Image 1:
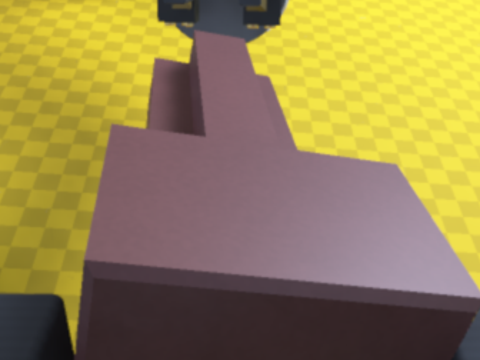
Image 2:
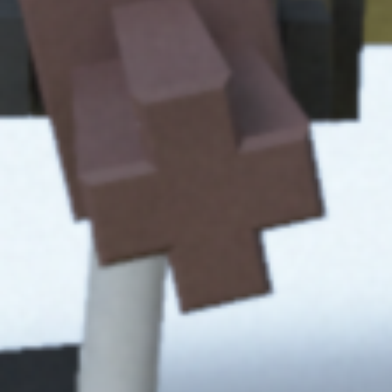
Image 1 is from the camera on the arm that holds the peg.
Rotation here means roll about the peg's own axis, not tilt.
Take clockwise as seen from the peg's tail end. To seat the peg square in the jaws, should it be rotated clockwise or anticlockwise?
Anticlockwise
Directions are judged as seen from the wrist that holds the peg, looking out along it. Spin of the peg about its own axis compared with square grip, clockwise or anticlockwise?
Clockwise
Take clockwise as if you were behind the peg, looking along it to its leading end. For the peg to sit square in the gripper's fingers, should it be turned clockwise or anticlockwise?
Anticlockwise
